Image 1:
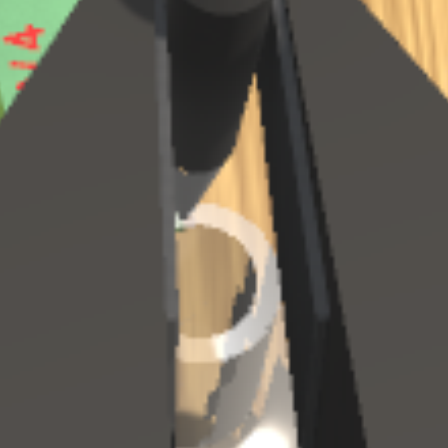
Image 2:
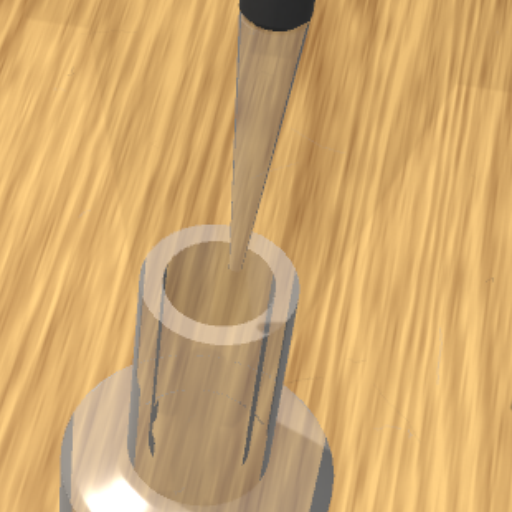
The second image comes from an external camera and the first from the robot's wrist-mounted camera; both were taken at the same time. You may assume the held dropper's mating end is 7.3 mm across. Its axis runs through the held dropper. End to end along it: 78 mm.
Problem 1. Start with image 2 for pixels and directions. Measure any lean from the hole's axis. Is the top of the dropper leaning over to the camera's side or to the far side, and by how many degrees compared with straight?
To the far side, 11 degrees.

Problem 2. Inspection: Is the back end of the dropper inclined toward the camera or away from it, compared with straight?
The back end is inclined 11° away from the camera.

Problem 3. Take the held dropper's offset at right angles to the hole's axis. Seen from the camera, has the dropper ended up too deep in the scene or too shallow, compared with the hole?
Too shallow

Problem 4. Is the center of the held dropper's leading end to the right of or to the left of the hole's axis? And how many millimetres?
Right, 2 mm

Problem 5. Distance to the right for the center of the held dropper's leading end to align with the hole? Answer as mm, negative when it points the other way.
-2

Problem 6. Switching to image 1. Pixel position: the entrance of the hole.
(198, 280)

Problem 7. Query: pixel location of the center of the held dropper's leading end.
(183, 213)

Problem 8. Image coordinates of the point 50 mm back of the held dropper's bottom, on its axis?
(204, 81)

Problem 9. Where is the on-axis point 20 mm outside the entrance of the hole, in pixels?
(206, 209)

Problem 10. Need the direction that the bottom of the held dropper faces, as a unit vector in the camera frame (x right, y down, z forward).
[0.00, 0.42, 0.91]

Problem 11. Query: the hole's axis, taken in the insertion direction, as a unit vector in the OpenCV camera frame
[0.00, 0.58, 0.81]

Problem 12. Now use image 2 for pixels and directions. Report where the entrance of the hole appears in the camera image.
(219, 282)

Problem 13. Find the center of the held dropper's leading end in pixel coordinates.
(235, 267)

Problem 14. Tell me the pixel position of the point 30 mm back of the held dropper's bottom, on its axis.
(270, 43)

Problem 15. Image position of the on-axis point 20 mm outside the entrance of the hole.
(234, 167)

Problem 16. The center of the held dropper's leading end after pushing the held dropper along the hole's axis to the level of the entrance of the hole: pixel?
(228, 314)

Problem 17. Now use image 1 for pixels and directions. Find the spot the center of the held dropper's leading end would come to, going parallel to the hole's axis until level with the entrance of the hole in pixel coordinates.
(180, 242)

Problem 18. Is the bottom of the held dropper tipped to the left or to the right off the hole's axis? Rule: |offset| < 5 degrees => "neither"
neither

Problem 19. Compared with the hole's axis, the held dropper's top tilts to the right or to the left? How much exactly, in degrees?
Right, 1 degree

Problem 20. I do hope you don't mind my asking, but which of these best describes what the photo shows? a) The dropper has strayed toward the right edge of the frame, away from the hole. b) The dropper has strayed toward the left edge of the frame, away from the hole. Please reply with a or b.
b

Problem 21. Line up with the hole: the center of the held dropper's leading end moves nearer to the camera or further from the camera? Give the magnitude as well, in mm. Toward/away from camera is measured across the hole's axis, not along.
Nearer, 4 mm
